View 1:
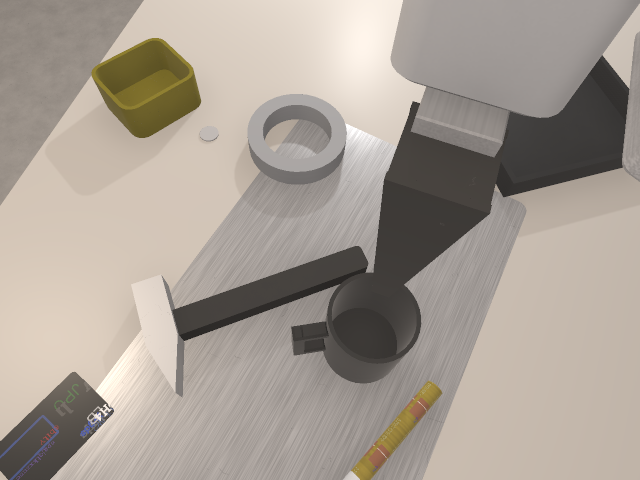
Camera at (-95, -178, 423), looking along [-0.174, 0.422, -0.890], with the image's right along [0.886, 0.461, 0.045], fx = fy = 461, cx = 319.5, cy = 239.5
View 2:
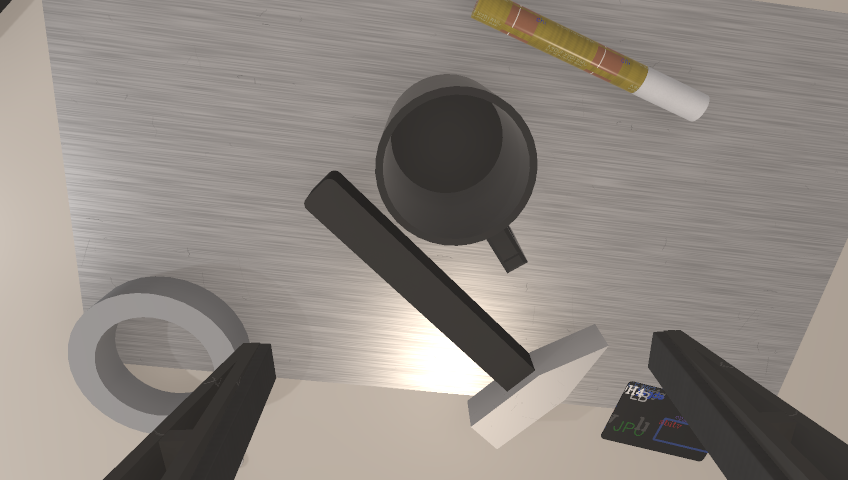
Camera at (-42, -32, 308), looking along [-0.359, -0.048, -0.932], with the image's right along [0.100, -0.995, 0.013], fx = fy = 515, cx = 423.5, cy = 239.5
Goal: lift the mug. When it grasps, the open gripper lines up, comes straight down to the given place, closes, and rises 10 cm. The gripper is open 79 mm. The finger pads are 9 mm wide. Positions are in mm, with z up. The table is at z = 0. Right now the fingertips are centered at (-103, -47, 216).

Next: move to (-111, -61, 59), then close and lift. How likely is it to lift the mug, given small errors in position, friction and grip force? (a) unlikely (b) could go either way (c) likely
b

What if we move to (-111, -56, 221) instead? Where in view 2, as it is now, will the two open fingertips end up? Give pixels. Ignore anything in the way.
(311, 408) and (691, 396)

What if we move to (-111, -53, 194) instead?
(321, 336) and (628, 327)
